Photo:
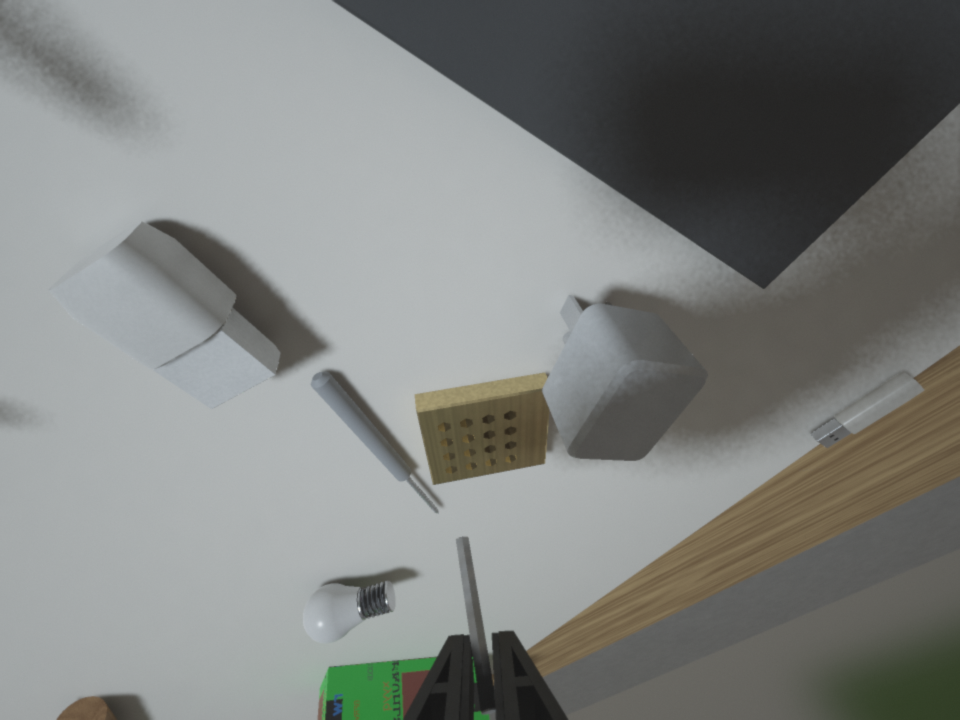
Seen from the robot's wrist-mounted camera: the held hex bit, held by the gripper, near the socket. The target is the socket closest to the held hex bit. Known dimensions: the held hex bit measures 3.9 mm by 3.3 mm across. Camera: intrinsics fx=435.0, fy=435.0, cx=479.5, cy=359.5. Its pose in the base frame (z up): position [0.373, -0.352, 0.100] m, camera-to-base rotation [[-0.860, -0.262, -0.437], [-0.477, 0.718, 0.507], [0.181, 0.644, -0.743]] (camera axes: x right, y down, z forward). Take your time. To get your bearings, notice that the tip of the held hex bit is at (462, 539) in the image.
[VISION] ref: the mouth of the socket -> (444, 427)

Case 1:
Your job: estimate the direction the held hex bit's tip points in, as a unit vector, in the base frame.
[0.00, 0.00, -1.00]
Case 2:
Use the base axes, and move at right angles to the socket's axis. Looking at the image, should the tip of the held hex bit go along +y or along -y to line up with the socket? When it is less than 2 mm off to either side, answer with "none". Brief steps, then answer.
Move right ≈ 0.0 mm, along [-0.85, -0.53, 0.00]
Move farther from the camera ≈ 0.0 mm, along [-0.53, 0.85, 0.00]
y: 0.0 × -0.53 + 0.0 × 0.85 = 0.0 mm
Answer: none
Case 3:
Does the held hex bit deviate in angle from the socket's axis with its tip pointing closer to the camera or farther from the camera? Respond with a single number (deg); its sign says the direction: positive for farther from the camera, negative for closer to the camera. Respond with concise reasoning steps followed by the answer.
If it were straight, the held hex bit would be seen about 63° from end-on
It's seen about 63° from end-on
Its back end leans 63 - 63 = 0°
Answer: 0
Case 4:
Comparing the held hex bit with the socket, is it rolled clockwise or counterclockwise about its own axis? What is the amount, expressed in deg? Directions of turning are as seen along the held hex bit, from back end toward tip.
Hard to tell from this view: somewhere between 19° clockwise and 11° counterclockwise. I'd look again from closer, or from another side.
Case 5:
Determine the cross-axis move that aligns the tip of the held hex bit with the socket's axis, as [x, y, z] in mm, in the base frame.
[0.0, 0.0, 0.0]
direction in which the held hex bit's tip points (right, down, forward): [-0.18, -0.64, 0.74]
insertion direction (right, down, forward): [-0.18, -0.64, 0.74]
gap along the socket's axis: 38.1 mm
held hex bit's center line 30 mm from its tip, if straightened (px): (484, 677)
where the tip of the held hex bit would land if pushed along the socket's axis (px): (444, 427)
